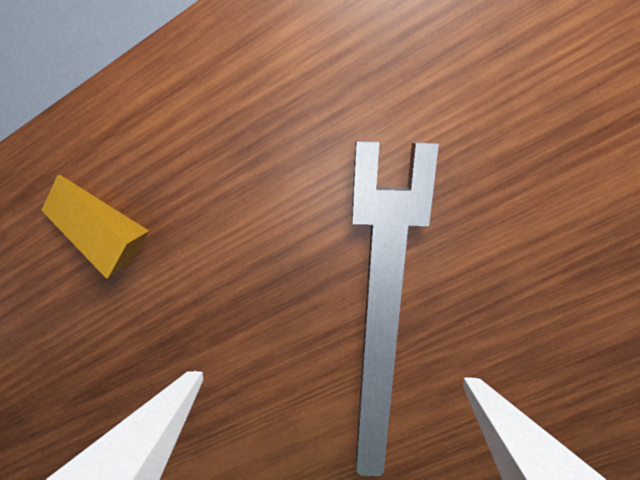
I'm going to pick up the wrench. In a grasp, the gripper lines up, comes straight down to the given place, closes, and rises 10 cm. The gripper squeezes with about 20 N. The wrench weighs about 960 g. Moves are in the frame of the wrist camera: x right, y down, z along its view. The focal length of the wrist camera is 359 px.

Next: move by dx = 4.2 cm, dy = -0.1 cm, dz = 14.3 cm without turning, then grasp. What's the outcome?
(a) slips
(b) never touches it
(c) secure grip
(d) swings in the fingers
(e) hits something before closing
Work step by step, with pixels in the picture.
Open fingertips: (314, 306) and (444, 308)
Their height above the table: 0.9 cm
Way in: clear.
The fingers overlap it by 0.5 cm from their tips.
Width at the pads: 2.4 cm
Once gripped, the pads press on it head-on.
Weight: about 960 g
Center of mass: (381, 315), 0.8 cm horizontally from the middle of where it's gripped
The pads can hold that.
Answer: c
